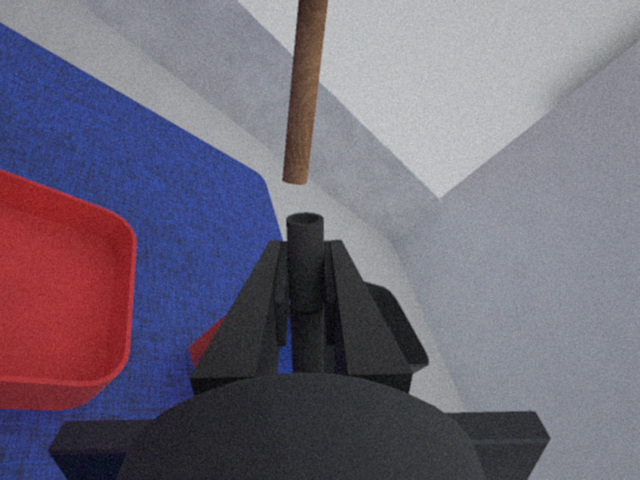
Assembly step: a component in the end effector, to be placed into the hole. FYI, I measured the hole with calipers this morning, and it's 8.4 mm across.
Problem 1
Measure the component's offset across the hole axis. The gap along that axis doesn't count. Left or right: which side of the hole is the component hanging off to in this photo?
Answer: left
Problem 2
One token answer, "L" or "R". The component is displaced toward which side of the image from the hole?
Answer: L
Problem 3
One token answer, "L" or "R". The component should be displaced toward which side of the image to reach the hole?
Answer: R
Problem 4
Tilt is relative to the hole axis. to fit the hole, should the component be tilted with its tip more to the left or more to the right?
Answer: right
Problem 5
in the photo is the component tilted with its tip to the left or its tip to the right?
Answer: left
